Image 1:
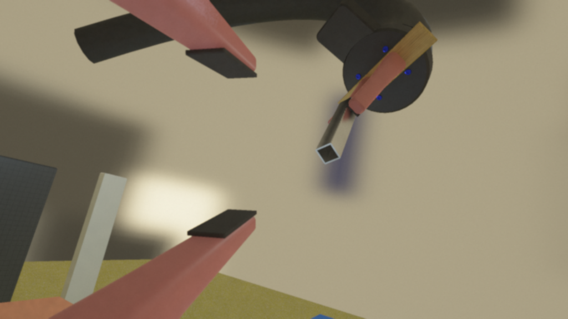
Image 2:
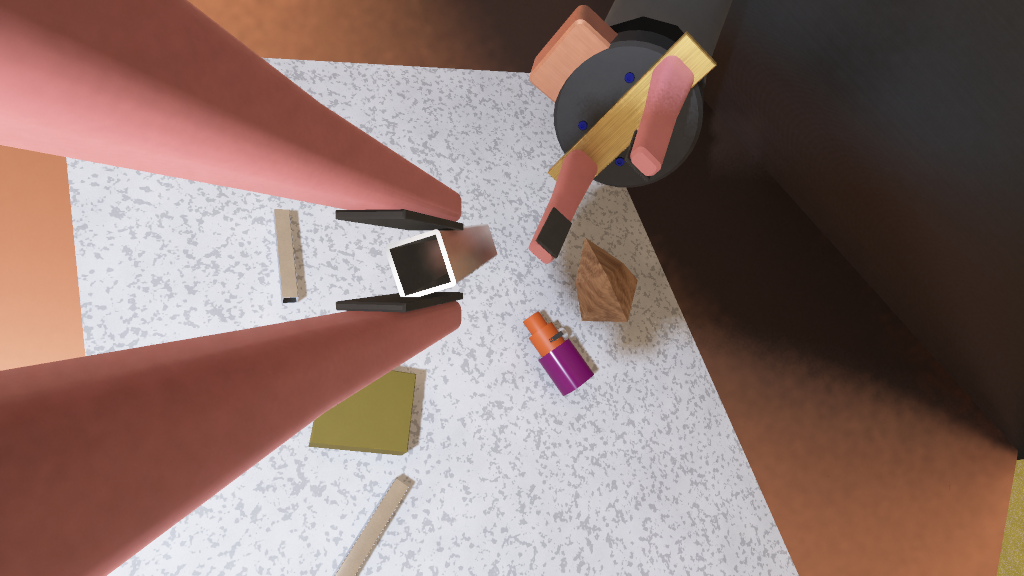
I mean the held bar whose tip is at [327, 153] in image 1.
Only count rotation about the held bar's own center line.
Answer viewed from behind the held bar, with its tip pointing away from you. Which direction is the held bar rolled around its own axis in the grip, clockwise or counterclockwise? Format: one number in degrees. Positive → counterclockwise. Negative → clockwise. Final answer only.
+17
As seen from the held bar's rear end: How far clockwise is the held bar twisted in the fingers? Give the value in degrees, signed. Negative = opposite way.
-17
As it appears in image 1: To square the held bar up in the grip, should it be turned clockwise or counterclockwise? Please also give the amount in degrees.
Counterclockwise, 17°
